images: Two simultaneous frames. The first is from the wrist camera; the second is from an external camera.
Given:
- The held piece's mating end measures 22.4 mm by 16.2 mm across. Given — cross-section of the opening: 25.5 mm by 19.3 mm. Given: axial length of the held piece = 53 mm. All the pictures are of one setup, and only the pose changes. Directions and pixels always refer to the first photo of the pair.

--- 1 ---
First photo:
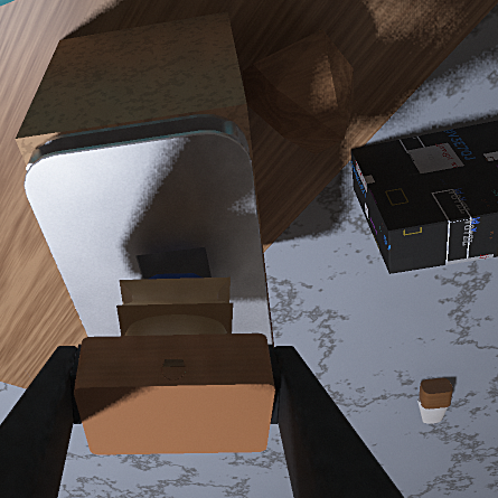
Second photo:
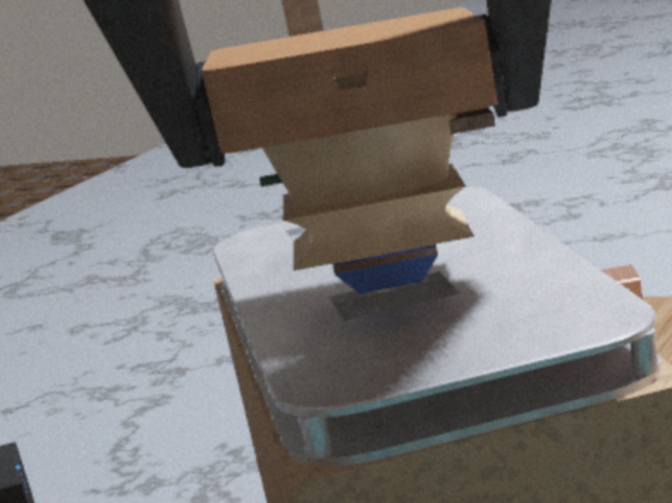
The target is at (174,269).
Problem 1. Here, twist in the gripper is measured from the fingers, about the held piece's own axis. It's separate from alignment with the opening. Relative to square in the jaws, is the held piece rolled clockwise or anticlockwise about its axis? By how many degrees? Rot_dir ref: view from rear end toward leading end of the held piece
2 degrees anticlockwise
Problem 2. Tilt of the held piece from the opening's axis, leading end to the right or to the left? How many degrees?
0 degrees
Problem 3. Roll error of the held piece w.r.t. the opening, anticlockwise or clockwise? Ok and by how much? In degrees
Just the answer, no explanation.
8 degrees clockwise
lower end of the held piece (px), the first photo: (176,282)

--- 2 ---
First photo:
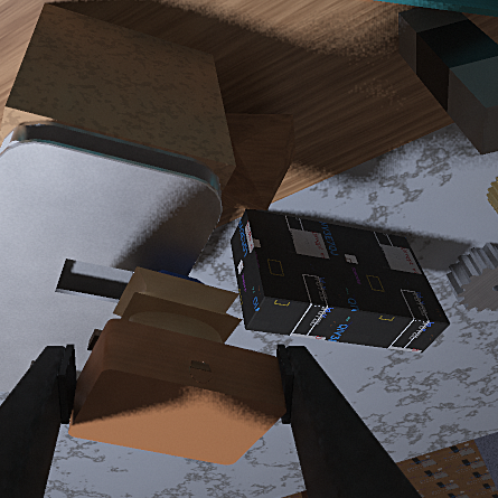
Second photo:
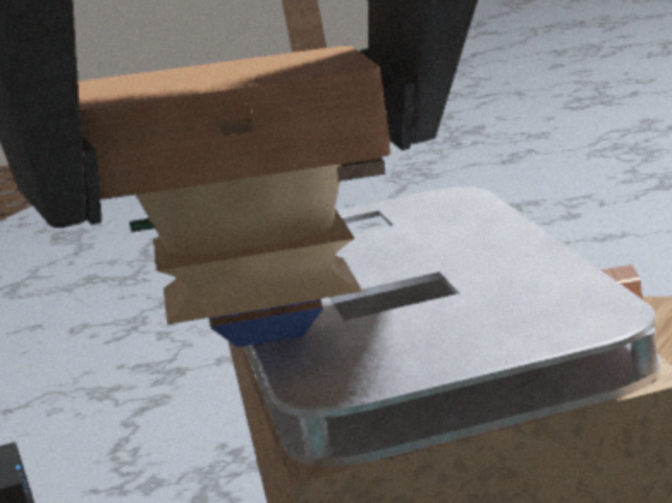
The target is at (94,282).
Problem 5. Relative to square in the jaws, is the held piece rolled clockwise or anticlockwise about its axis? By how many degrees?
22 degrees clockwise
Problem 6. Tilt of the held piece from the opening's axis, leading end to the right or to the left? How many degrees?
3 degrees right
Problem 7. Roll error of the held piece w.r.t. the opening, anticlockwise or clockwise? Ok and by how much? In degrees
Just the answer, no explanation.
2 degrees clockwise
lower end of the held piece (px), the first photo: (174,282)

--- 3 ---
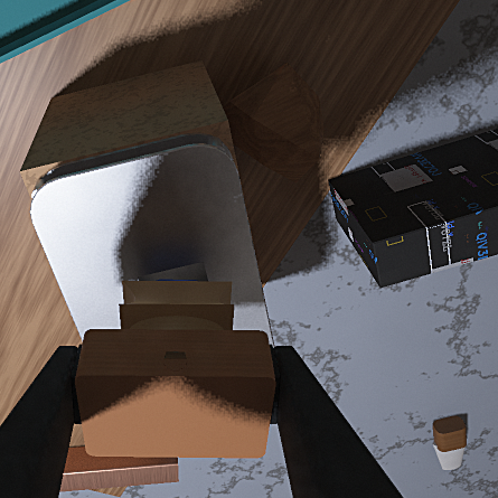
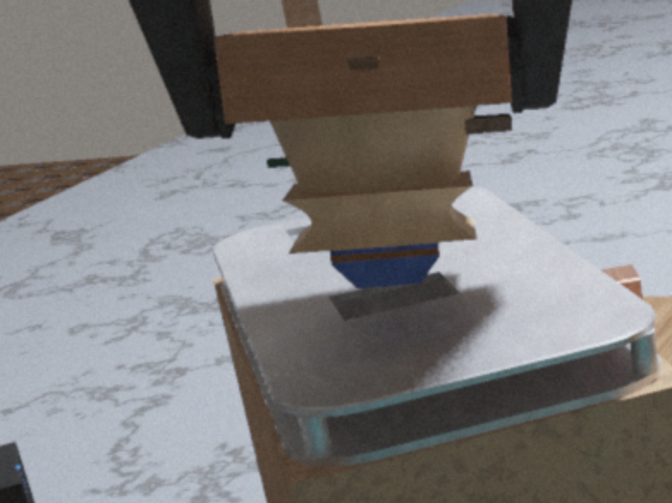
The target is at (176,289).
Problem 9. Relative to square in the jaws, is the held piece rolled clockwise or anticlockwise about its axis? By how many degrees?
0 degrees
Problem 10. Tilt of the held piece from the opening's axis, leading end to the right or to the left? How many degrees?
5 degrees right
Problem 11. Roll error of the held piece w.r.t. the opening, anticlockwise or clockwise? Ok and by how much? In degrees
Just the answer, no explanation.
13 degrees clockwise
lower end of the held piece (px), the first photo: (177,289)

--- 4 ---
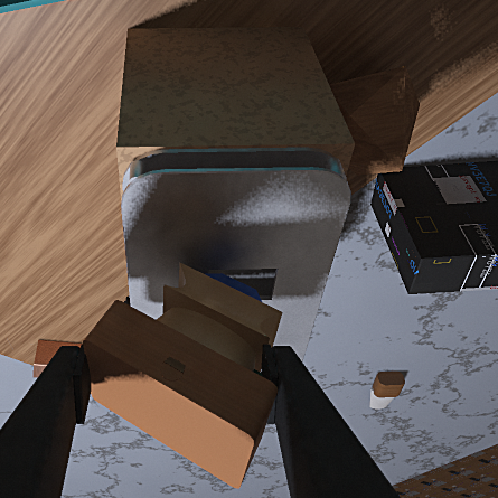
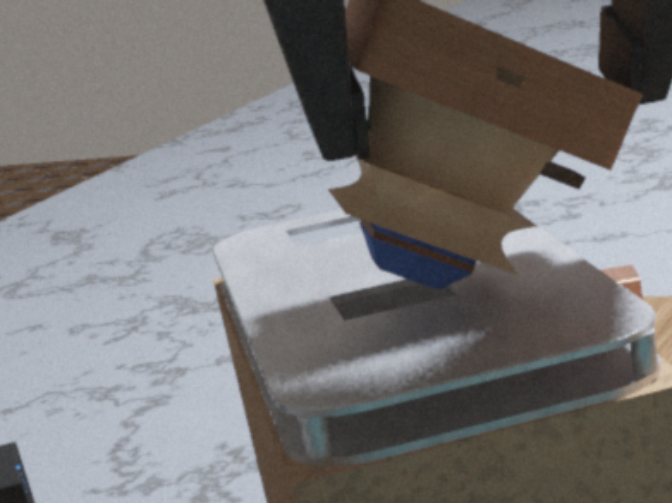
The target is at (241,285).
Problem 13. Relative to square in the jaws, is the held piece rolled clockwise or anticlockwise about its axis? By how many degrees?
2 degrees clockwise
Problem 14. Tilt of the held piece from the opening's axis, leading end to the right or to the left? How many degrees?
31 degrees right
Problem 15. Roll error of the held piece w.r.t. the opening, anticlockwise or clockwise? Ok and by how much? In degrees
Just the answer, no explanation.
2 degrees clockwise
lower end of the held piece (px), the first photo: (237,289)

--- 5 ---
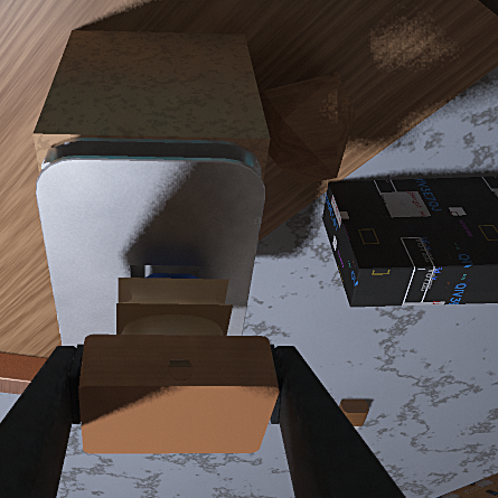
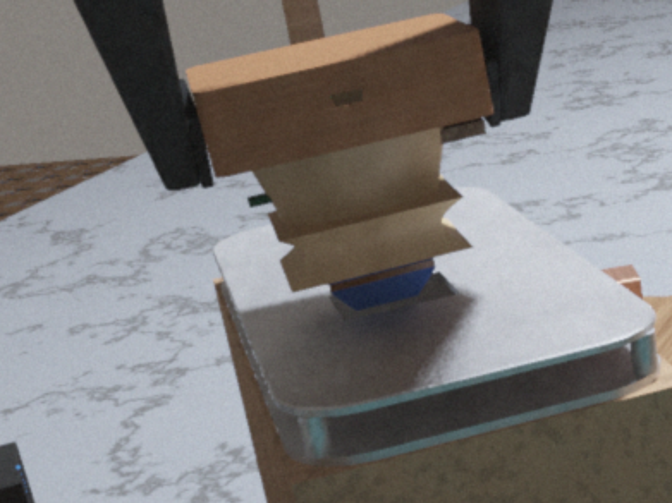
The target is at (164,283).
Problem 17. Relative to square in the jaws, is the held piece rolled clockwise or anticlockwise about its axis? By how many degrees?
4 degrees clockwise
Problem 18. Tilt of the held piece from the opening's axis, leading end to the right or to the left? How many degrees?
2 degrees left
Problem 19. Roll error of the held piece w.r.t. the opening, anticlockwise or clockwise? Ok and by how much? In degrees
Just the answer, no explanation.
2 degrees clockwise
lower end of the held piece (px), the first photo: (170,282)
